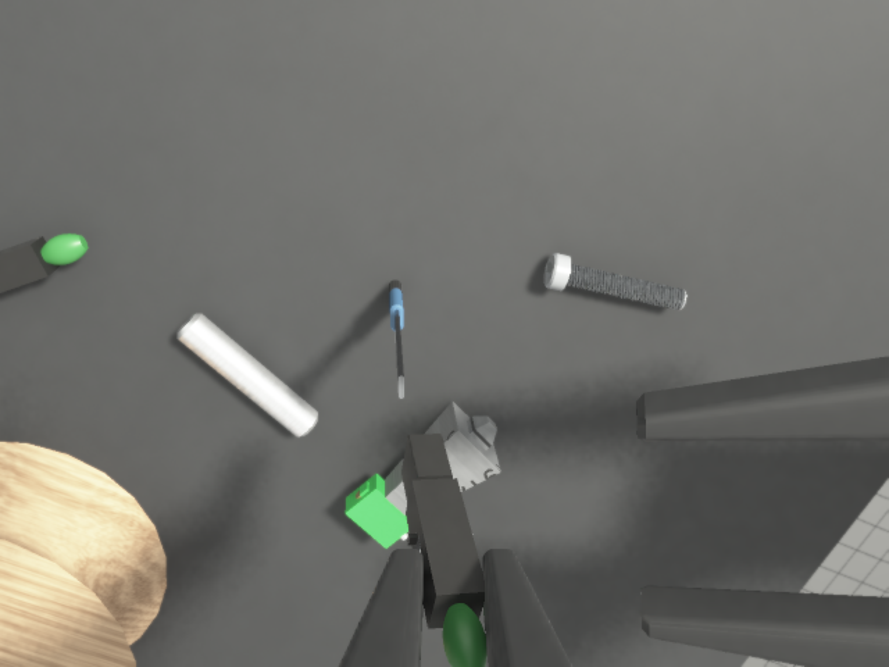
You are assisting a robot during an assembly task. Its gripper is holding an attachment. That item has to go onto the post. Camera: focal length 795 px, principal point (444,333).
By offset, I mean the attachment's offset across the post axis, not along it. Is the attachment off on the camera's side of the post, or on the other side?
the other side
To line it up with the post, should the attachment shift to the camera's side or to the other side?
the camera's side
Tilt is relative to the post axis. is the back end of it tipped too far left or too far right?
right
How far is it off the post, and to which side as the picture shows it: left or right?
4 mm to the right
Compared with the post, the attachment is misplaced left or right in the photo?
Right
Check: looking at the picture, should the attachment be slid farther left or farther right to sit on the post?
Farther left
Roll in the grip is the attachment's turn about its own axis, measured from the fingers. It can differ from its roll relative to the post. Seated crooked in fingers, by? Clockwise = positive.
+9°
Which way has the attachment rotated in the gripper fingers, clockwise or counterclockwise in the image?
Clockwise
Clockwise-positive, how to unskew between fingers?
-9°
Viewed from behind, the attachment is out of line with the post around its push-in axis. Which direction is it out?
Clockwise
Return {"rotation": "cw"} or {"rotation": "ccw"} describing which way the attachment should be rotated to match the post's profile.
{"rotation": "ccw"}
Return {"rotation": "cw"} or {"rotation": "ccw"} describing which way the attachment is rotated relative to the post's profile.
{"rotation": "cw"}
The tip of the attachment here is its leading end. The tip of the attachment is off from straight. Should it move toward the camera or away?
away
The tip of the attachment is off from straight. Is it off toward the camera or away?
toward
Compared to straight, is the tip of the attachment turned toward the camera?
Yes
